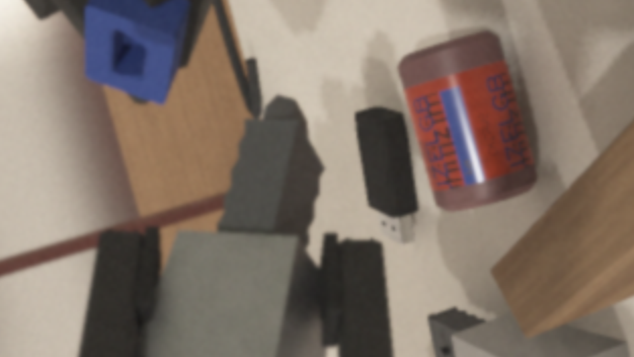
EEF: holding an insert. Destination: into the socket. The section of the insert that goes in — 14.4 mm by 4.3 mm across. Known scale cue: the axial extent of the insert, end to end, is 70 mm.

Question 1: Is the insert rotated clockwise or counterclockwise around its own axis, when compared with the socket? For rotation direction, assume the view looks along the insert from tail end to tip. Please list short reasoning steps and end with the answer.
Across its tip, its midline runs from (285, 110) to (302, 111)
Matched to the socket, that would run from (285, 108) to (302, 113)
So it's rolled about 30° counterclockwise
Final answer: Counterclockwise

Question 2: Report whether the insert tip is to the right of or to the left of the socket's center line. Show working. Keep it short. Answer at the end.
Tip at (293, 110), socket at (127, 59)
Gap along the axis ≈ 2.6 mm
Pushed straight in, it lands at (297, 98)
Its miss has a component of 173.2 px right
Scale that way ≈ 5.61 px/mm
Offset = 173.2 / 5.61 = 30.9 mm
Final answer: Right

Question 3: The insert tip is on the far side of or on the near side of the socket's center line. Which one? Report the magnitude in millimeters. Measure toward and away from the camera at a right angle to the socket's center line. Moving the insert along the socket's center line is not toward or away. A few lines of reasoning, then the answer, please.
Tip at (293, 110), socket at (127, 59)
Gap along the axis ≈ 2.6 mm
Pushed straight in, it lands at (297, 98)
Its miss has a component of 24.4 px to the near side
Scale that way ≈ 2.71 px/mm
Offset = 24.4 / 2.71 = 9.0 mm
Final answer: 9.0 mm to the near side
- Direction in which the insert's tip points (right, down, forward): [0.21, -0.88, 0.43]
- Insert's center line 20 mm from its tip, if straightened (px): (261, 211)
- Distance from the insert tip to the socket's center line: 32.2 mm
